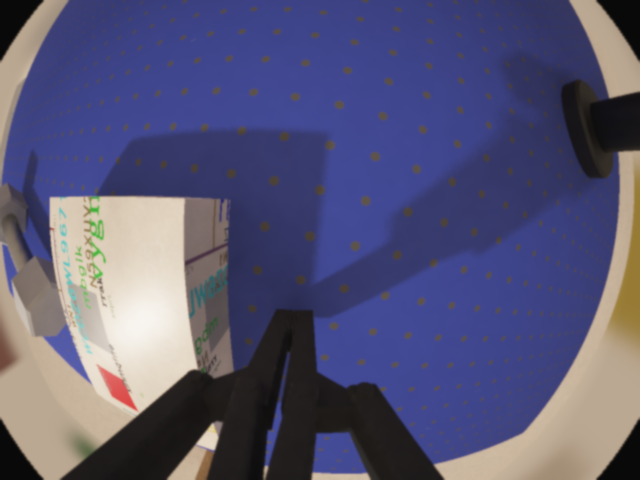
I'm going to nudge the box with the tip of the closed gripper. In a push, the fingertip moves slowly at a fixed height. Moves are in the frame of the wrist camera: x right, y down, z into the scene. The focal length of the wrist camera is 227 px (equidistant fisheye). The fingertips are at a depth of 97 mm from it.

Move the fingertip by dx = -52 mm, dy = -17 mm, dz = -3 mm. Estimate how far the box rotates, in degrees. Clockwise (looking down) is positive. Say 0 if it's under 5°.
-17
